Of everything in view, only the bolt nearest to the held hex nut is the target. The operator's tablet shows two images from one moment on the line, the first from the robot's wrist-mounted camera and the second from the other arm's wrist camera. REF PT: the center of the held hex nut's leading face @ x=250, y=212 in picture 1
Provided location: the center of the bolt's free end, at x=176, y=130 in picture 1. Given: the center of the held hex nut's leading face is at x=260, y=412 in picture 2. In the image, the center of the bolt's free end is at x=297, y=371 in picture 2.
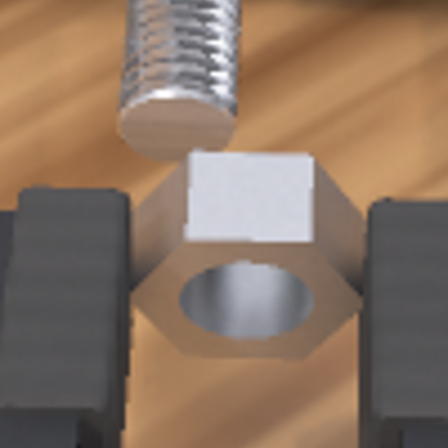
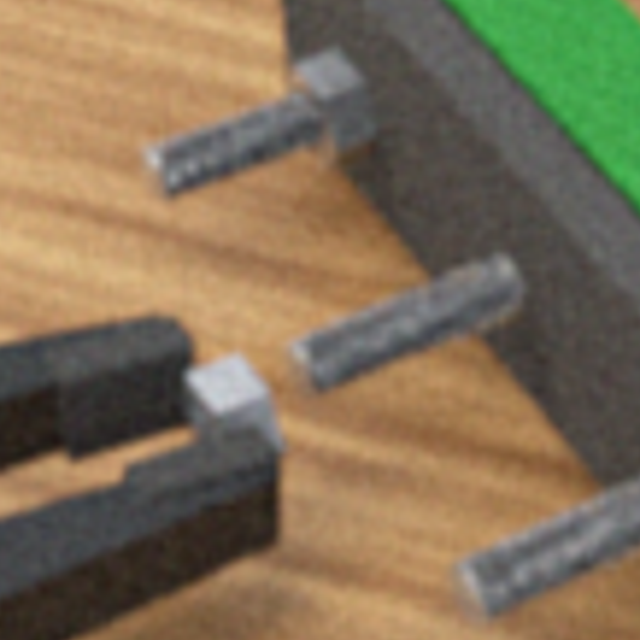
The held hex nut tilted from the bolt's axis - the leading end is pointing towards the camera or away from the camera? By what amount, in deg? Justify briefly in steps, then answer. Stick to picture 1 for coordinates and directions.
Leading end at x=250, y=212
10 mm back along its center line: x=245, y=345
If it were straight, that would be at x=245, y=345
The difference has a component of 0.0 px towards the camera
At about 9.09 px/mm, that's 0.0 / 9.09 = 0.0 mm
Its back end leans asin(0.0 / 10) = 0° that way
So: 0°
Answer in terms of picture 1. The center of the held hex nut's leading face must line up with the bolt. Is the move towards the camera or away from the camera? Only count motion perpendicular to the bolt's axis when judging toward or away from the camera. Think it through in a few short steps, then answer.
Picture 1: leading end at x=250, y=212, bolt at x=176, y=130
Picture 2: leading end at x=260, y=412, bolt at x=297, y=371
Let g be the gap along the axis, d the offset away from picture 1's camera, and s the offset to the right in picture 1
s ≈ 5.0 mm
In picture 1 it looks 4.9 mm out along the axis: 0.78 g + 0.62 d - 0.01 s = 4.9
In picture 2 it looks 2.7 mm across the axis (down is positive): 0.68 d + 0.73 s = 2.7
Solving: g = 7.5 mm, d = -1.4 mm
So: away
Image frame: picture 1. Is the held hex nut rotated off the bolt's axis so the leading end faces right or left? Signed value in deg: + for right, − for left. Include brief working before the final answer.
Leading end at x=250, y=212
10 mm back along its center line: x=245, y=345
If it were straight, that would be at x=245, y=345
The difference has a component of 0.0 px left
At about 16.6 px/mm, that's 0.0 / 16.6 = 0.0 mm
Its back end leans asin(0.0 / 10) = 0° that way
So: 0
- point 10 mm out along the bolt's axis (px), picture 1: x=168, y=255
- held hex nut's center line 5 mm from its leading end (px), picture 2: x=220, y=428
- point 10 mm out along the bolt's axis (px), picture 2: x=220, y=402
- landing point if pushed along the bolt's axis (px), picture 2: x=316, y=389
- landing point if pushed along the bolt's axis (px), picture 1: x=253, y=121
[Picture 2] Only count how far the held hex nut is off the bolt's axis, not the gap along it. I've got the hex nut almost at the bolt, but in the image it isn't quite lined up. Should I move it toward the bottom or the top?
top
